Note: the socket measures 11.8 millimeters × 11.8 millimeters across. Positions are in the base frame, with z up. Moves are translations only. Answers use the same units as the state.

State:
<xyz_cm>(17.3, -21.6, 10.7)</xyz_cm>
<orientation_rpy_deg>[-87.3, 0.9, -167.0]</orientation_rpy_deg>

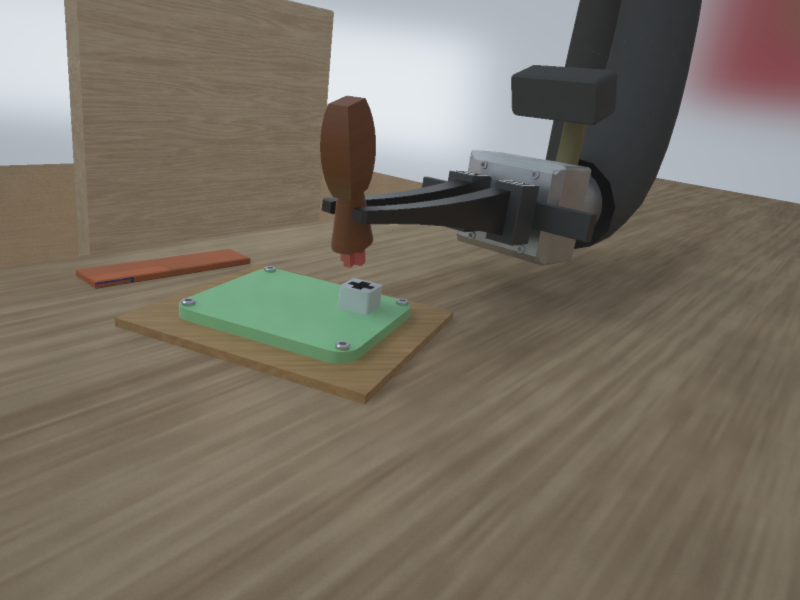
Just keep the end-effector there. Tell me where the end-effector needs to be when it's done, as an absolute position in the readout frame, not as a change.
(17.3, -21.6, 10.7)
